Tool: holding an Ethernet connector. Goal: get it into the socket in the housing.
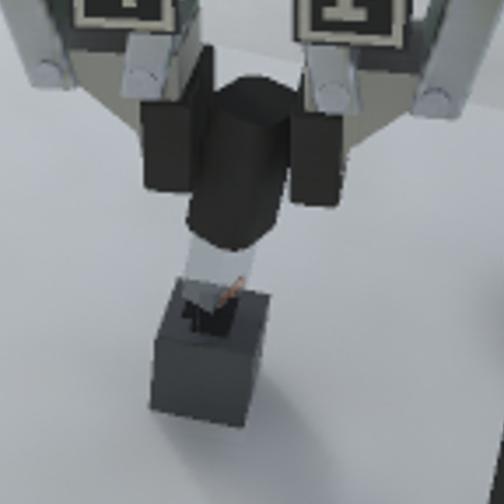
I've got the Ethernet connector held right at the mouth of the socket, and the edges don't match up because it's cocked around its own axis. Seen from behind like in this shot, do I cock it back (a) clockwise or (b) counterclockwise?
b
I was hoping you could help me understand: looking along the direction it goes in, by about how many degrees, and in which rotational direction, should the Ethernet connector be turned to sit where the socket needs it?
23° counterclockwise
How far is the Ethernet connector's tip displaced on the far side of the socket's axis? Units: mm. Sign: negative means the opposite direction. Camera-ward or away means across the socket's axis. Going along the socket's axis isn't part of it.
1.4
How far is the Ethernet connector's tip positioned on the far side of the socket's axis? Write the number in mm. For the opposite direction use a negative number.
1.4
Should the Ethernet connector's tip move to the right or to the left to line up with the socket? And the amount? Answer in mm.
0.5 mm right
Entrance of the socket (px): (214, 314)
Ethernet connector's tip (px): (214, 291)
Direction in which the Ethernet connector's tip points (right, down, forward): [-0.09, 0.81, 0.58]
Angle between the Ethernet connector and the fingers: 11°
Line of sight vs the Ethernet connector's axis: 52°
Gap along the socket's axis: 4.1 mm
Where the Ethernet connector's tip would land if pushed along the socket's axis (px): (212, 309)
